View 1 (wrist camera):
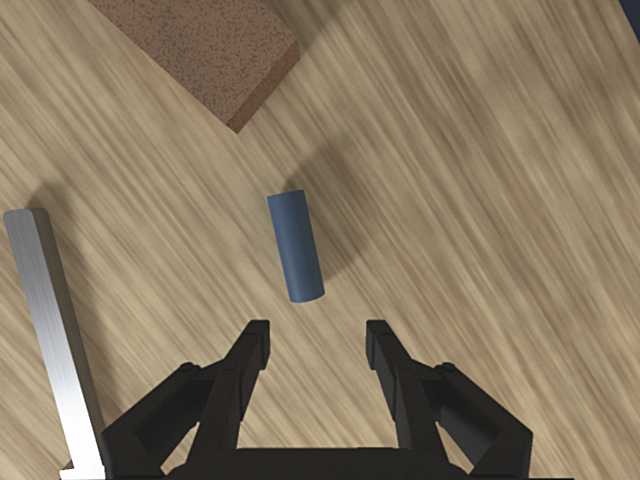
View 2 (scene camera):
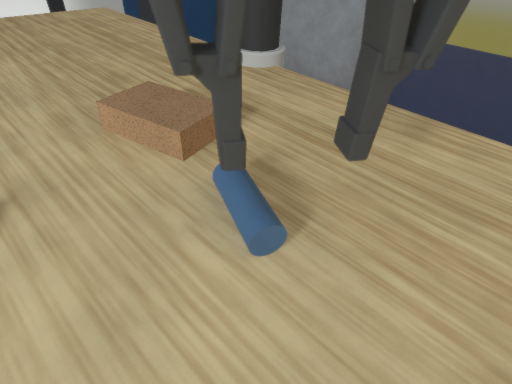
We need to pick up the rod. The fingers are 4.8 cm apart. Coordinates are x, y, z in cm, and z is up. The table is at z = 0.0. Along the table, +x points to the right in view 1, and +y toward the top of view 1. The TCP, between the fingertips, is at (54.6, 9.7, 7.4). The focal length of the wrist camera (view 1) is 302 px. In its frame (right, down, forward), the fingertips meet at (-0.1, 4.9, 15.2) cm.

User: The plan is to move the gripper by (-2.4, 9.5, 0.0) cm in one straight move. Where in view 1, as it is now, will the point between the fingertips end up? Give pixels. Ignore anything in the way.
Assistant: (264, 141)

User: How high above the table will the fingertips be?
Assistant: 7.4 cm

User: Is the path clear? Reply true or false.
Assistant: true
